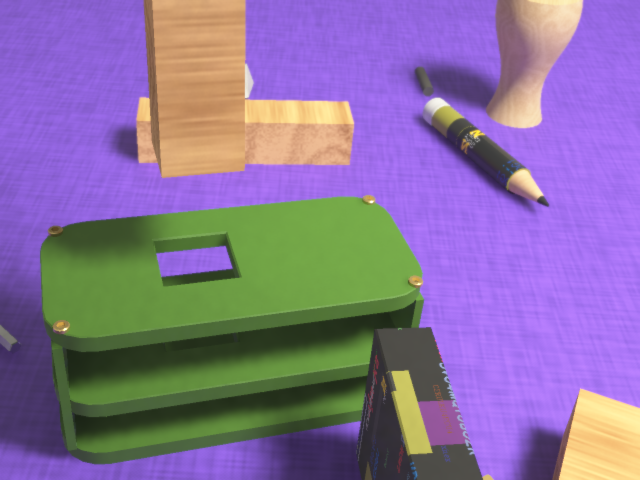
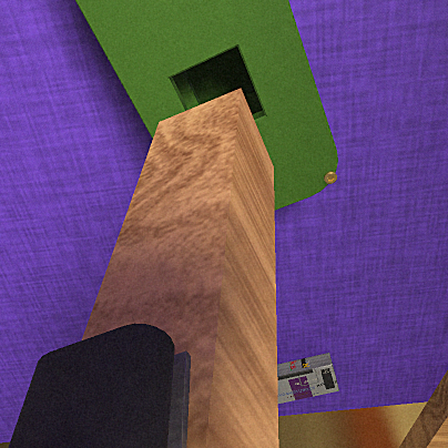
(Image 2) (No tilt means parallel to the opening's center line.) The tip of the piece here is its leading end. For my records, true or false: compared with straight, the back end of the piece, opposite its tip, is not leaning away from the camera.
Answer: False
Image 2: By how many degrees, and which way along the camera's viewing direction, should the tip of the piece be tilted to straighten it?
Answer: 2° away from the camera
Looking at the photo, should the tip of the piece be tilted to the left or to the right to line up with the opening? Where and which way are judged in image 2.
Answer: To the left.
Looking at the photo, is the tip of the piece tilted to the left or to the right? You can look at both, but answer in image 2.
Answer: To the right.
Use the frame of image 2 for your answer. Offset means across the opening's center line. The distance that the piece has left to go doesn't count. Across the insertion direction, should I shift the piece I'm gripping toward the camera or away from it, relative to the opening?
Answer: I should shift it away from the camera.
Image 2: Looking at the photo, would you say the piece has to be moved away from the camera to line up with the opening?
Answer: Yes
